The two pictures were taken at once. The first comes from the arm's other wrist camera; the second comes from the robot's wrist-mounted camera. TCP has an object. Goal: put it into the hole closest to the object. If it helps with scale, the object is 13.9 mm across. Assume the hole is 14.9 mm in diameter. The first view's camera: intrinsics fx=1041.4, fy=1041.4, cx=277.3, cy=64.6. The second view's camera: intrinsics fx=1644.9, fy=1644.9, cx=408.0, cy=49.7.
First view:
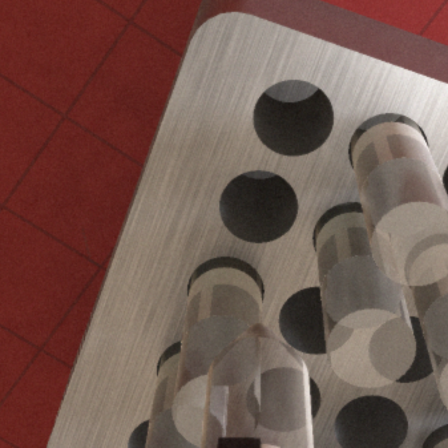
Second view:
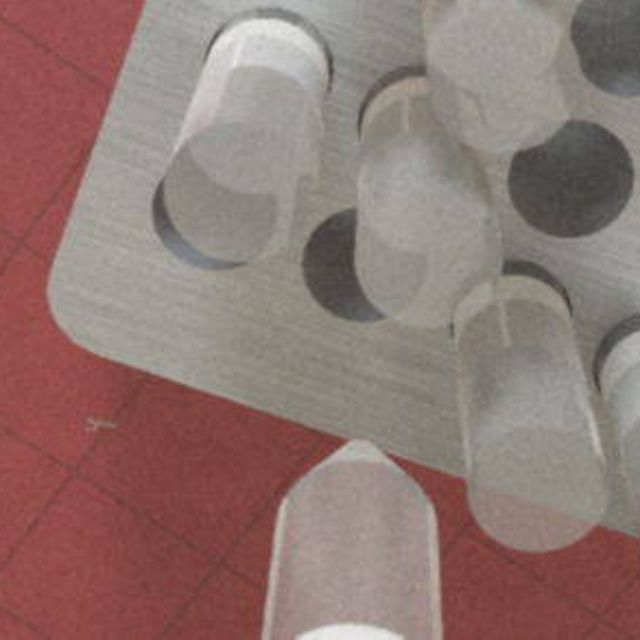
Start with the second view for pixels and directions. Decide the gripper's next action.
It's lined up and straight, so push it straight in.

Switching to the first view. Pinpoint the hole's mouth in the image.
[258, 207]

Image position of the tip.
[258, 333]

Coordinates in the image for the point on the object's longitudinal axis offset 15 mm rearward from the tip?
[257, 392]

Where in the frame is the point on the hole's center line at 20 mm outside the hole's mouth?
[257, 255]

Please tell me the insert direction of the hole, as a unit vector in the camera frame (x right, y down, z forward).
[-0.01, -0.28, 0.96]

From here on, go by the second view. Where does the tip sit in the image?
[359, 456]

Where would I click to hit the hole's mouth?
[364, 265]

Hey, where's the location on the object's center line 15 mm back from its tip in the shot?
[355, 548]

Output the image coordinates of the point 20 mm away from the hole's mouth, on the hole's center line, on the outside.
[361, 340]

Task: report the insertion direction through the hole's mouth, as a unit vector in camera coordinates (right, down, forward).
[-0.01, -0.28, 0.96]

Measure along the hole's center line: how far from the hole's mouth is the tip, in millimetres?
44.7 mm

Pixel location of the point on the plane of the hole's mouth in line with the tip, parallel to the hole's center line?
[366, 262]

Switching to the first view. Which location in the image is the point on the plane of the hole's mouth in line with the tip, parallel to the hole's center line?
[260, 208]
